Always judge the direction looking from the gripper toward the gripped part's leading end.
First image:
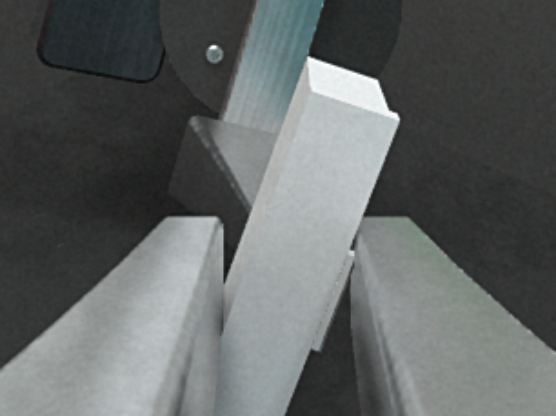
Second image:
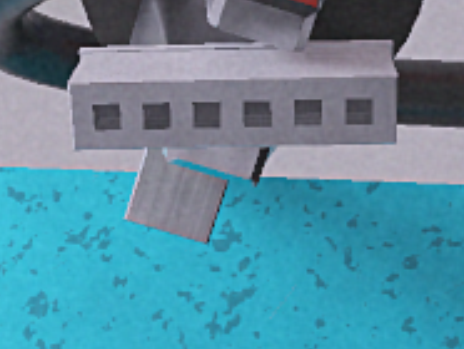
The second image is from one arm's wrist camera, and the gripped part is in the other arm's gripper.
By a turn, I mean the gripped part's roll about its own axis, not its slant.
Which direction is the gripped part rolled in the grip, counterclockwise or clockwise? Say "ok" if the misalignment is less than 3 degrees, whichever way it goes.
clockwise
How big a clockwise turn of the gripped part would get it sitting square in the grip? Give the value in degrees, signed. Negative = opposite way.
-19
